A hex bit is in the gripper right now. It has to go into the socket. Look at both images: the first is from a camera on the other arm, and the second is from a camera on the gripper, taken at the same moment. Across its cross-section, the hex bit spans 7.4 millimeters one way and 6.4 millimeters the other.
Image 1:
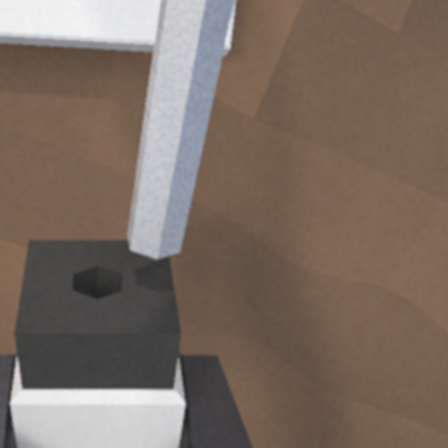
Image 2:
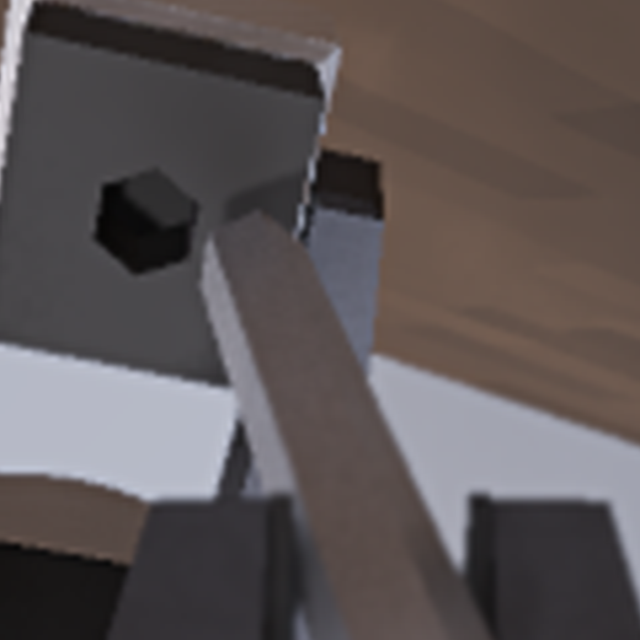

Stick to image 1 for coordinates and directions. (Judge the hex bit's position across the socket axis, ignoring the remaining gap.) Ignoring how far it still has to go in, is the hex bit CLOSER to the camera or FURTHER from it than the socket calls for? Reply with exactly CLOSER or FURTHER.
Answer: FURTHER
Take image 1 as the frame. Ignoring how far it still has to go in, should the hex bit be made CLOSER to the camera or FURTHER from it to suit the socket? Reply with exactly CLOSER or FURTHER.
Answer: CLOSER
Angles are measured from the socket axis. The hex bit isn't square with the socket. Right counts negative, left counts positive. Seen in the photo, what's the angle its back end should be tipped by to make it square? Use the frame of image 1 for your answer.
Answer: 5°
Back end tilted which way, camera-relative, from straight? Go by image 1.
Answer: Away from the camera.
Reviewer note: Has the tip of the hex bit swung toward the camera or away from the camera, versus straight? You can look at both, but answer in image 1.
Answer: The tip has swung 2° toward the camera.
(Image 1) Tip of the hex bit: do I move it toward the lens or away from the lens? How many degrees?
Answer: Away from the lens, 2°
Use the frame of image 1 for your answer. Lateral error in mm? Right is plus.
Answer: 7.1 mm
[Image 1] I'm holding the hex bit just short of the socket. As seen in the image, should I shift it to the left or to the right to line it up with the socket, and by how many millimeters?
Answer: To the left, 7.1 mm
